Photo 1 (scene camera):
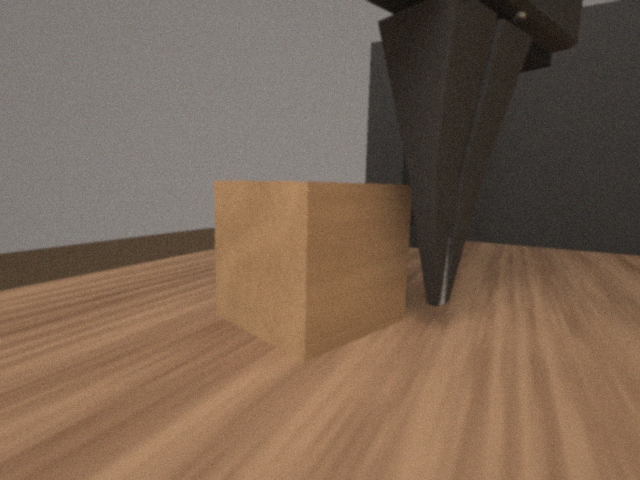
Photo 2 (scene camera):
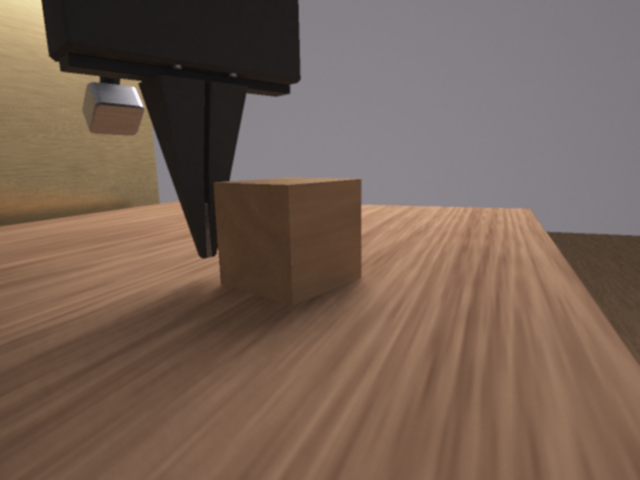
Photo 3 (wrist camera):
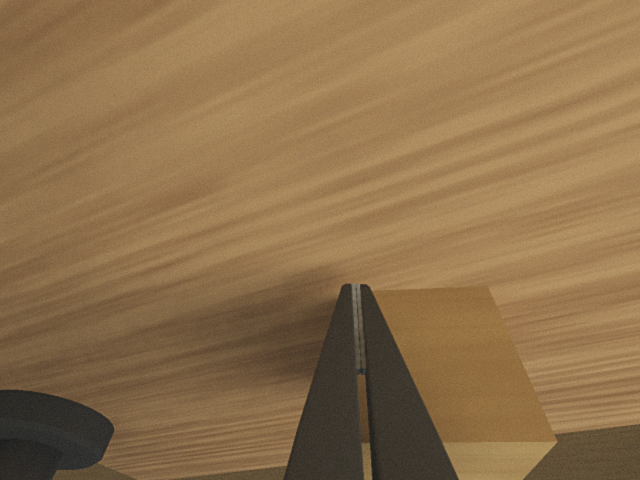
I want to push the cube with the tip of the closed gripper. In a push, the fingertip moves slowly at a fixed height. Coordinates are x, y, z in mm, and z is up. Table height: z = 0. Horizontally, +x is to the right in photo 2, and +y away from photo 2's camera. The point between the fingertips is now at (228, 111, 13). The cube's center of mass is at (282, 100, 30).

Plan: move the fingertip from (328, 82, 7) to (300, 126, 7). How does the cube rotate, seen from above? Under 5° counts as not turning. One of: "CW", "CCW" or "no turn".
CCW
